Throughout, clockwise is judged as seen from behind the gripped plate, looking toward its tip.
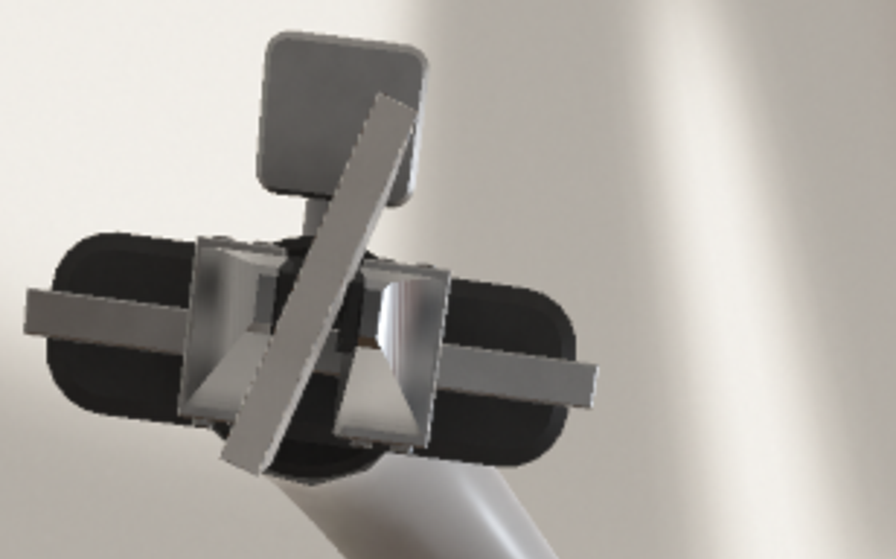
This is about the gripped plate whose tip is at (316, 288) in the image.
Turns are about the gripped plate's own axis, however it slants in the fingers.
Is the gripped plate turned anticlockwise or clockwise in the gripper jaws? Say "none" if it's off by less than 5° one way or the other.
anticlockwise
